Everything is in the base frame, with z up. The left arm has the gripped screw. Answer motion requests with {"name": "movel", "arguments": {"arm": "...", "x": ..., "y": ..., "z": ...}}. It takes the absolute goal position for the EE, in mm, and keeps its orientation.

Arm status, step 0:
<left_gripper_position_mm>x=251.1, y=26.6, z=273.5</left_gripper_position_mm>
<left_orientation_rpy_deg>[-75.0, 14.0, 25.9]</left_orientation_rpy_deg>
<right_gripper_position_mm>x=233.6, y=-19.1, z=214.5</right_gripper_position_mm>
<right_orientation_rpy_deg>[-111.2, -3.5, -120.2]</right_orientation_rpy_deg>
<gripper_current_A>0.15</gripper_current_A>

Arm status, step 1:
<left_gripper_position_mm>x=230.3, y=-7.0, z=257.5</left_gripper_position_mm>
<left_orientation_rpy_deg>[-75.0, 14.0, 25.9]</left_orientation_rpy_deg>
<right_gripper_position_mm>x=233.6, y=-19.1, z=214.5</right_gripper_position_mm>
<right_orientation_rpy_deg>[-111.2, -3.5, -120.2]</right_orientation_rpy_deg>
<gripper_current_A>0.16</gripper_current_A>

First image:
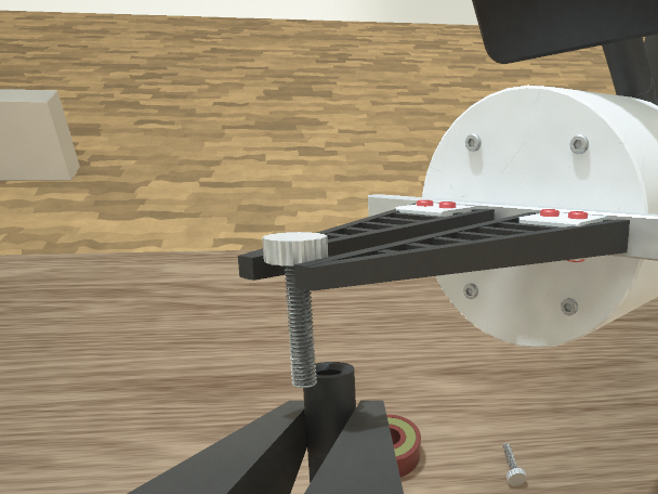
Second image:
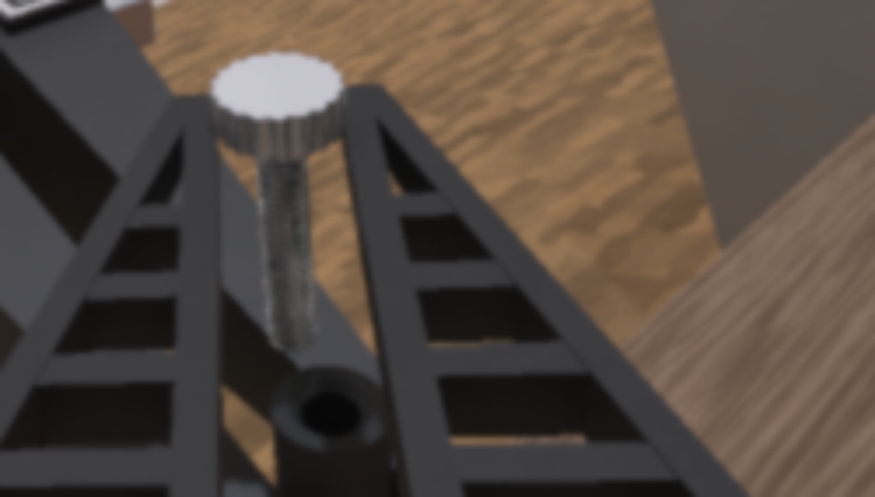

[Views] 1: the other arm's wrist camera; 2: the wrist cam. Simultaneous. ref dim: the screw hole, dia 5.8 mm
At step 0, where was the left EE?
x=251.1, y=26.6, z=273.5

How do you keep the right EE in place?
{"name": "movel", "arguments": {"arm": "right", "x": 233.6, "y": -19.1, "z": 214.5}}

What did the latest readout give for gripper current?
0.16 A
